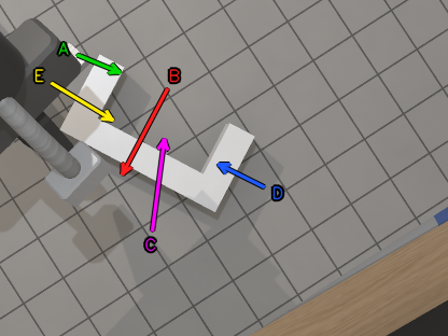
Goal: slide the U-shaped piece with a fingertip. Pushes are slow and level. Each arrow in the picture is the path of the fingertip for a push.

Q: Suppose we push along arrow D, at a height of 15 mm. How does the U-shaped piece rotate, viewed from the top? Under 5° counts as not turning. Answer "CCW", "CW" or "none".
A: none
